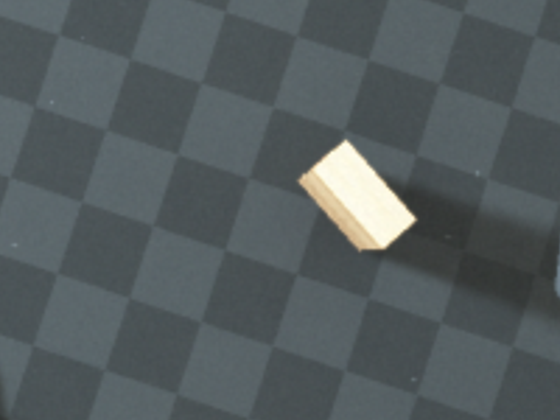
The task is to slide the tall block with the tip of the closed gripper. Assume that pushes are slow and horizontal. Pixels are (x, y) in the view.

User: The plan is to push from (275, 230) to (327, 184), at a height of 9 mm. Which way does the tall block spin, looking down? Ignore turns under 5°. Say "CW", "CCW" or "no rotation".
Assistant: CW
